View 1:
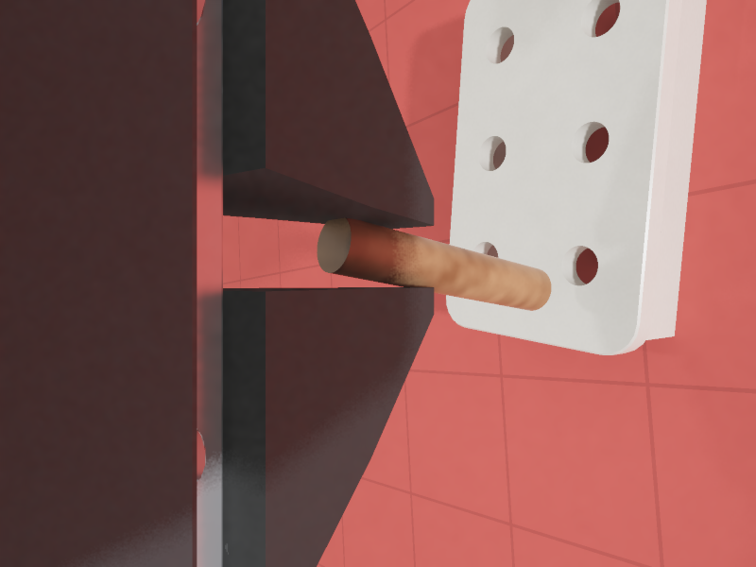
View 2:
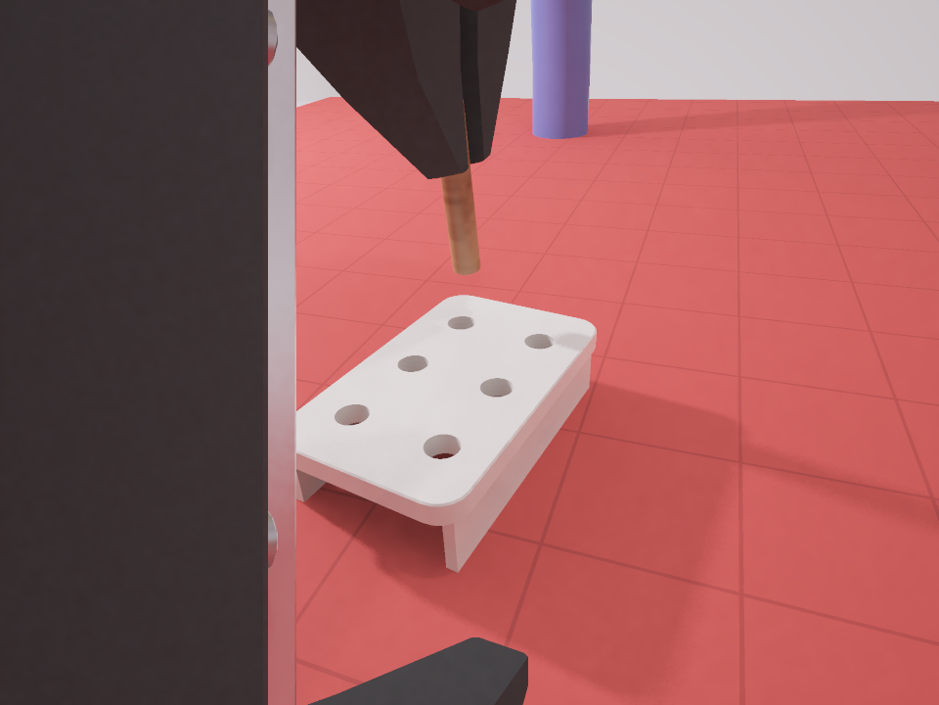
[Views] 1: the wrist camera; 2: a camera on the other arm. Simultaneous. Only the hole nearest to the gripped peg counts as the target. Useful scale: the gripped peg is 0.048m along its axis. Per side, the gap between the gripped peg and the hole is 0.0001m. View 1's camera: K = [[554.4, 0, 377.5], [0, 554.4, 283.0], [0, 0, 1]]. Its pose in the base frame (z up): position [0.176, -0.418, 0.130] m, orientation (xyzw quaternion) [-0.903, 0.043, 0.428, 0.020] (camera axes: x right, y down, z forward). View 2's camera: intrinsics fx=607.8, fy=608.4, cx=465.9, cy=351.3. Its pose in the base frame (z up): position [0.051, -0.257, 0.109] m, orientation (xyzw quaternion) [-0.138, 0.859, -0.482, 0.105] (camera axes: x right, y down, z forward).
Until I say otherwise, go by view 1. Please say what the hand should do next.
Tilt the gripped peg's rear end 8° down in the image, pivoting on its leading end. Shift the gripped peg 4.9 mm up in the image. Then push it straight in.
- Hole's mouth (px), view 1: (579, 265)
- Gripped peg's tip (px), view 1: (532, 289)
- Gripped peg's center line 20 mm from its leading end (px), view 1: (463, 273)
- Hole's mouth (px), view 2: (461, 322)
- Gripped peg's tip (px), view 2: (466, 267)
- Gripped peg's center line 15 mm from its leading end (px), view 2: (461, 221)
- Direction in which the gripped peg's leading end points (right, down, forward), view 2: [0.11, 0.78, 0.62]
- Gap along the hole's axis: 16.1 mm
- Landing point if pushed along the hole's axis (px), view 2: (469, 315)
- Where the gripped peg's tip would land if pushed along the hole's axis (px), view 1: (577, 288)
